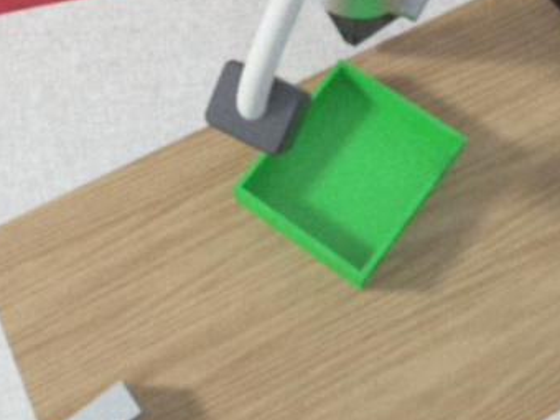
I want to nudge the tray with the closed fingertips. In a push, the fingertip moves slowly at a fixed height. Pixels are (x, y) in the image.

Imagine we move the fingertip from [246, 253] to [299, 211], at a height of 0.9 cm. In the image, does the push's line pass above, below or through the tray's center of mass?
Through it

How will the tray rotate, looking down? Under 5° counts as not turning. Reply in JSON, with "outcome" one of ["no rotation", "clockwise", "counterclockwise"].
{"outcome": "no rotation"}
